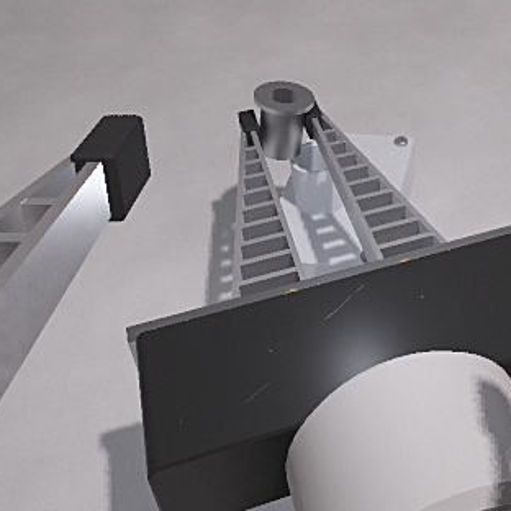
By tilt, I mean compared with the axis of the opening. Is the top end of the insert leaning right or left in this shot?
Right.
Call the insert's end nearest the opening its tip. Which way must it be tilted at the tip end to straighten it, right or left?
right
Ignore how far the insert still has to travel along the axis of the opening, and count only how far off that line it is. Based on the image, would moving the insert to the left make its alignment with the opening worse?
Yes
